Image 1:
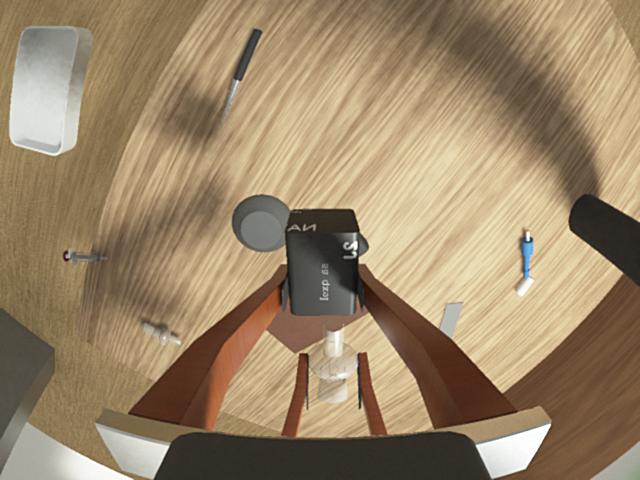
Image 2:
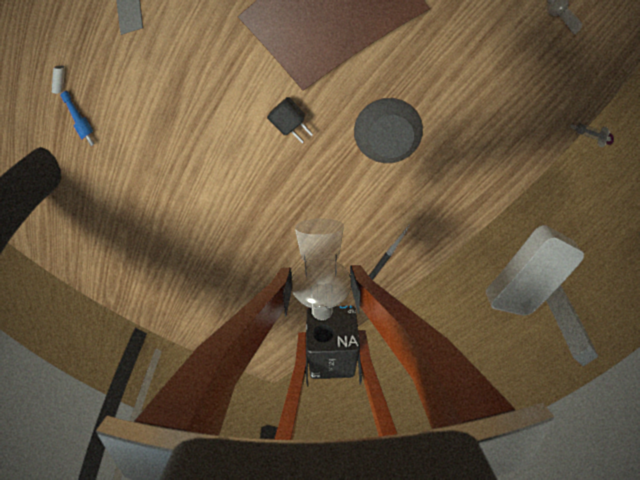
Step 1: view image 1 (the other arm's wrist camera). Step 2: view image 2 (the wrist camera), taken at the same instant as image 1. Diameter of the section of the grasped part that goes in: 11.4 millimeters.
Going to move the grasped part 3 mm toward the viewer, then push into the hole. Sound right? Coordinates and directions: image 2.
Yes. It's already straight, so go ahead.
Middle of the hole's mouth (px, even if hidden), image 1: (334, 301)
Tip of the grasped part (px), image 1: (333, 325)
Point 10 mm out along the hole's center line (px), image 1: (333, 316)
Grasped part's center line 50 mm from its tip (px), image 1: (332, 383)
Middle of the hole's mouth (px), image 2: (323, 333)
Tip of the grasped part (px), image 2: (322, 311)
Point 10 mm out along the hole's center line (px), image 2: (322, 324)
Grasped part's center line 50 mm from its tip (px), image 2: (320, 250)
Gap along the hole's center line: 19 mm
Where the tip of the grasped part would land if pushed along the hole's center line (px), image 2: (323, 329)
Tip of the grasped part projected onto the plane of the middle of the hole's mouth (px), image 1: (334, 297)
